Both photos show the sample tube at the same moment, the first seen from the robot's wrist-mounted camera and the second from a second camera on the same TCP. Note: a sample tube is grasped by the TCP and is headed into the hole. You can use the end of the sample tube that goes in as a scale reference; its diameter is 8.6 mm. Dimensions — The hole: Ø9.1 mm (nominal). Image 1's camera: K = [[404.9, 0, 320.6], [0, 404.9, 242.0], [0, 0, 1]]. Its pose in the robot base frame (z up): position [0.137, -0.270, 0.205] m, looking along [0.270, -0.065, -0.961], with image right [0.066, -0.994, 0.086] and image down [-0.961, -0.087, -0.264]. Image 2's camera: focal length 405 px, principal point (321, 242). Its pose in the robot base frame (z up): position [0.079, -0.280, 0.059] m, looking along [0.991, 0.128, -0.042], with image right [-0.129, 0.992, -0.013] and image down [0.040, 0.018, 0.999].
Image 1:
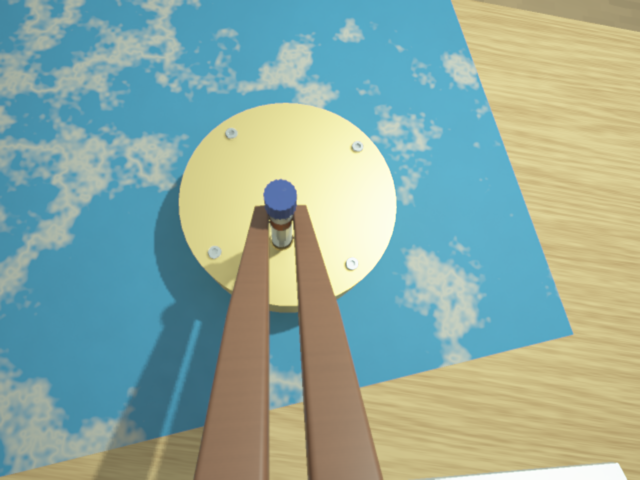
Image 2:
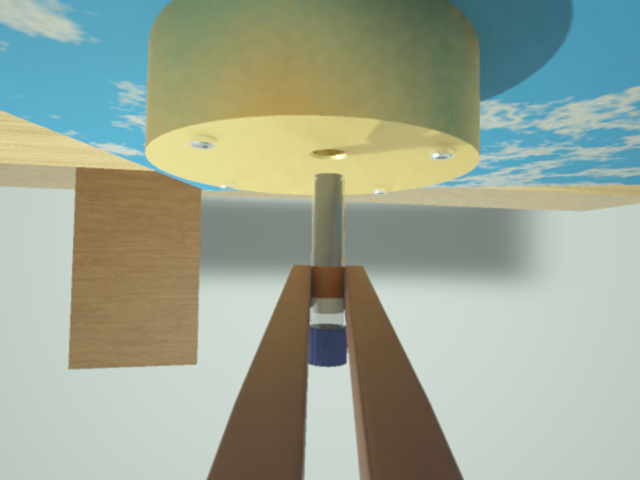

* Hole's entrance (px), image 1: (281, 239)
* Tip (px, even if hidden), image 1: (281, 237)
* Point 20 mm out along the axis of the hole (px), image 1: (281, 225)
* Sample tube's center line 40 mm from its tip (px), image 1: (280, 204)
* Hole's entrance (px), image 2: (328, 154)
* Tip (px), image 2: (328, 175)
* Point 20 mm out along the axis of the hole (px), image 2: (328, 228)
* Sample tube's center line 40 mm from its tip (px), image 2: (327, 327)
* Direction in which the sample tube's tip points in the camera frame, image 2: [0.01, -1.00, 0.04]
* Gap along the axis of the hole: 6.0 mm
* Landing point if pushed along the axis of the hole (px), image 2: (329, 153)
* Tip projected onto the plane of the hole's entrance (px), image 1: (281, 241)

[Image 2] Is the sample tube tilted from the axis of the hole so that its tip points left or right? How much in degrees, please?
0 degrees

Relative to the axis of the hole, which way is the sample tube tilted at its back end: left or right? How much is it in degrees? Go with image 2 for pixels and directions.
0 degrees

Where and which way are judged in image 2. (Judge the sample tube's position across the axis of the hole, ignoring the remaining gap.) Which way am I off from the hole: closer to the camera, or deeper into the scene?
Closer to the camera.

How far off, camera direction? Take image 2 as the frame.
1.0 mm too close to the camera.

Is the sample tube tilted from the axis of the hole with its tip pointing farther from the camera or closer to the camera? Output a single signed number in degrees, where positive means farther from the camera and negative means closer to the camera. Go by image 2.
0
